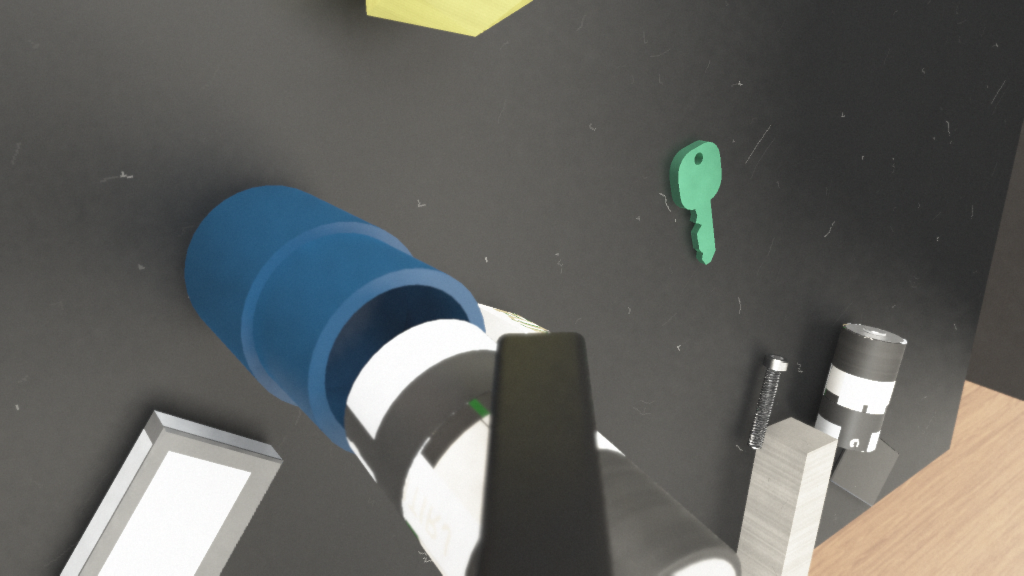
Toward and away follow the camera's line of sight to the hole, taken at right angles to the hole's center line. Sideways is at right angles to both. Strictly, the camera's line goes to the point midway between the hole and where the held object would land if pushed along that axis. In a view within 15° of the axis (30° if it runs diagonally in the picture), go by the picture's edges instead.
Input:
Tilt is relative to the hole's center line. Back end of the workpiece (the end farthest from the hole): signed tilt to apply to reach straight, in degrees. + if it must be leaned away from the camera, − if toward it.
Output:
-6°

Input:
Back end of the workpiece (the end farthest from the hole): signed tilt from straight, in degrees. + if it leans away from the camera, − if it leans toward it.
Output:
6°

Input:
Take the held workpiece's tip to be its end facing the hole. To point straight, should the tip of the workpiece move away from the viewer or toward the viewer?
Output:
away

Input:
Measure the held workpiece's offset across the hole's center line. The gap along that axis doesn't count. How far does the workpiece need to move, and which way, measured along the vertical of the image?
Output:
2 mm toward the top

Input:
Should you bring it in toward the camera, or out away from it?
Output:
Out away from it

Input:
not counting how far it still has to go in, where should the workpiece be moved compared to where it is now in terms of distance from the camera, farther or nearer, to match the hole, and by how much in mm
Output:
farther, 1 mm

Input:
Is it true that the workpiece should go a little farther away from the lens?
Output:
Yes

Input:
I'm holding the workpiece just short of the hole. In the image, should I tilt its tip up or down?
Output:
Down

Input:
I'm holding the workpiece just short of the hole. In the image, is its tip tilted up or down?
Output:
Up

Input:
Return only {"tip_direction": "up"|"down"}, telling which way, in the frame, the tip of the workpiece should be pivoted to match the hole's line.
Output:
{"tip_direction": "down"}
